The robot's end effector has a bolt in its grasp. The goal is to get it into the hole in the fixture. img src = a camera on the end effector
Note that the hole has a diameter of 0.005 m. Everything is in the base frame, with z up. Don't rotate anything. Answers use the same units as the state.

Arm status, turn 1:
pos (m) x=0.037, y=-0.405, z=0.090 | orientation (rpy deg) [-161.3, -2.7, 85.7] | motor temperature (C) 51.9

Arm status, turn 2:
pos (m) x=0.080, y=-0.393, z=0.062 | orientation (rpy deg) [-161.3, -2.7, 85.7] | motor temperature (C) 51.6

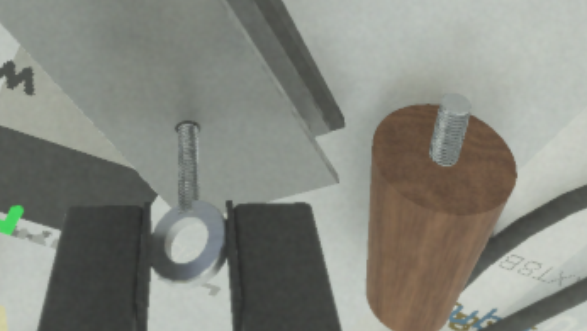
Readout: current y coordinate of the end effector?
-0.393 m
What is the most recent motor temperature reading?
51.6 C
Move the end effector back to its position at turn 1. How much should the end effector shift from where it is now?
x=-0.043, y=-0.012, z=0.028
